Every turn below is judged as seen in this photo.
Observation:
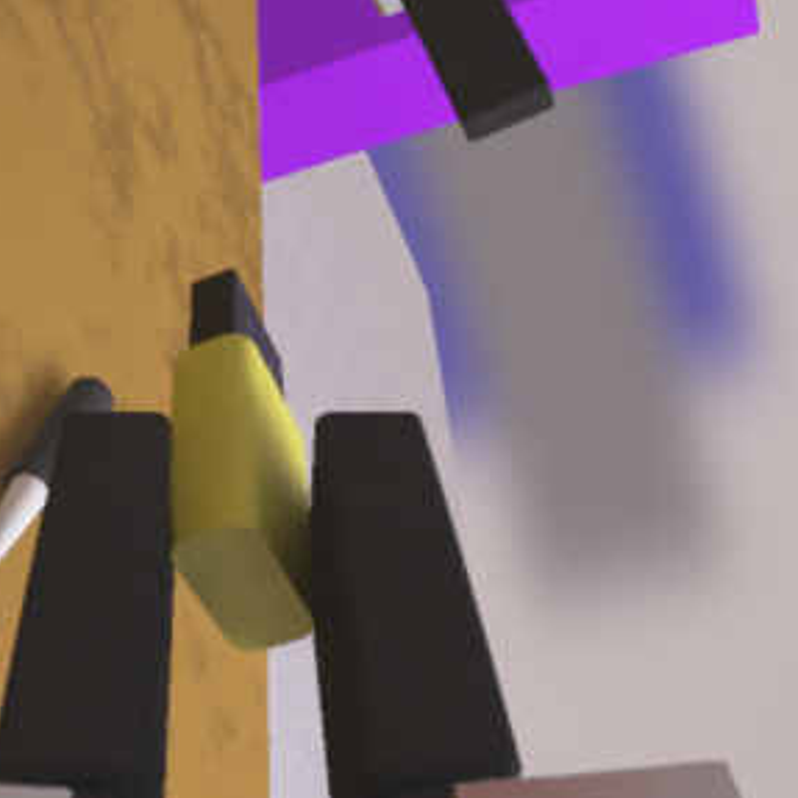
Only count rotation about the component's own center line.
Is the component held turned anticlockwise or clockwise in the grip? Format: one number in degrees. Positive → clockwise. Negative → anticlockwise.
-24.0
